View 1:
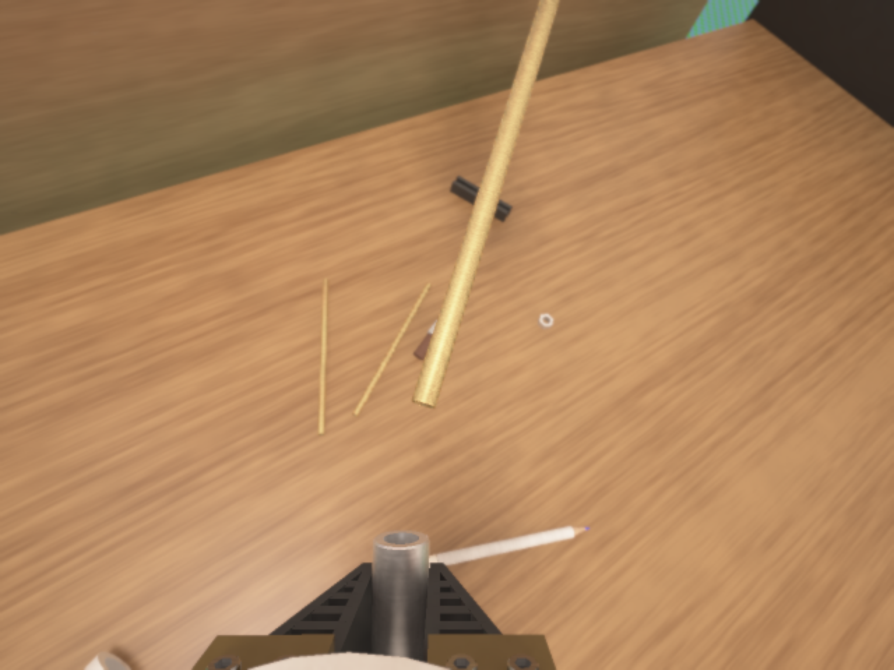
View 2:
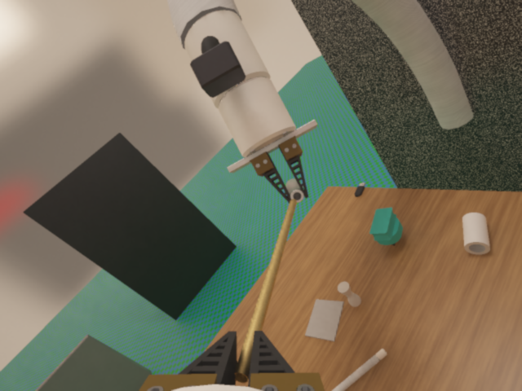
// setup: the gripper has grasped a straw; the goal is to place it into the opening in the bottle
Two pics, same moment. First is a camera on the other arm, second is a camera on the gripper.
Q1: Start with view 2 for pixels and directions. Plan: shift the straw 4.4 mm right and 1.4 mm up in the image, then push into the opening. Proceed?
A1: No. Swing the straw's tail end 9° right and 18° up in the image, pivoting on its tip. Then make that move, and guide it straight in.
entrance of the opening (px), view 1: [401, 538]
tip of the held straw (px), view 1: [423, 404]
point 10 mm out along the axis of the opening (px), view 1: [402, 491]
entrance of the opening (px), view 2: [297, 196]
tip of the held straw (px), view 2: [293, 202]
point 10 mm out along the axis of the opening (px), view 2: [297, 197]
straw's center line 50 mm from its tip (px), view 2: [283, 233]
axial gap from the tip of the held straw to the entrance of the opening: 29.2 mm
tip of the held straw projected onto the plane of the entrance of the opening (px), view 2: [292, 197]
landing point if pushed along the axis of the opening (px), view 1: [421, 539]
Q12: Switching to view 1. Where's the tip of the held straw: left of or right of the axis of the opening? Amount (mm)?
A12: right, 4.5 mm
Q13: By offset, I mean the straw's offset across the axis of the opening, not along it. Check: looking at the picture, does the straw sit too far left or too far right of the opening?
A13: Too far right
